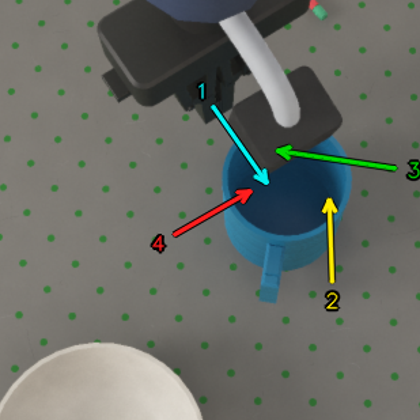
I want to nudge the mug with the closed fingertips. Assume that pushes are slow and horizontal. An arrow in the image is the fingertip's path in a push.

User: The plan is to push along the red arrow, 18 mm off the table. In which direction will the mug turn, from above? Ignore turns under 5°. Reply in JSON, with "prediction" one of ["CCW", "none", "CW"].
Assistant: {"prediction": "CW"}
